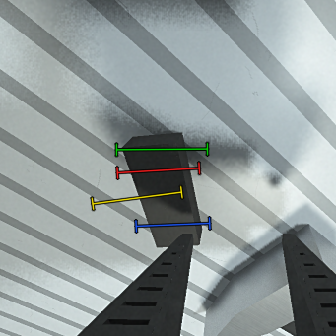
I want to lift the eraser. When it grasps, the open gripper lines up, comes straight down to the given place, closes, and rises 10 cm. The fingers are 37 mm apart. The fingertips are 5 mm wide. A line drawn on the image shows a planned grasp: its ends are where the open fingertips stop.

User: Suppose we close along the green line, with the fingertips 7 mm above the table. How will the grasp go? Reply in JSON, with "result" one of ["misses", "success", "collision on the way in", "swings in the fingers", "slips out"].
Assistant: {"result": "success"}
